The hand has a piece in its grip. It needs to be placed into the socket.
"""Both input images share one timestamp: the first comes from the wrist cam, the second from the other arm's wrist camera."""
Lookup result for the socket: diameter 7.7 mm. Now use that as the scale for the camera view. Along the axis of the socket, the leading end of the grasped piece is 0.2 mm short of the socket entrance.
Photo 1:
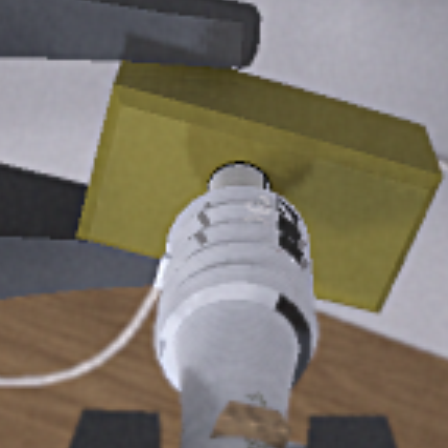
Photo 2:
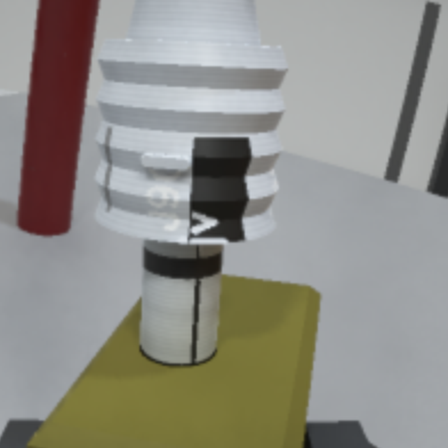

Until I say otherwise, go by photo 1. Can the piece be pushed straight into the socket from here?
Yes. It's lined up and straight, so guide it straight in.
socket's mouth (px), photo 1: (239, 190)
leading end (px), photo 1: (239, 190)
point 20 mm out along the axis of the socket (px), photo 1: (235, 288)
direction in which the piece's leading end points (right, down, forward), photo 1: [0.01, -0.52, 0.85]
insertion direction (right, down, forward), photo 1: [0.01, -0.52, 0.85]
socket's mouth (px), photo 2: (178, 348)
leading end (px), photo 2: (178, 346)
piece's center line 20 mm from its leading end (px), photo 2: (188, 145)
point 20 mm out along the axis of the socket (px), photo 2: (187, 147)
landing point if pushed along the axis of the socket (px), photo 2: (178, 348)
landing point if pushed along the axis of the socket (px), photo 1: (239, 190)
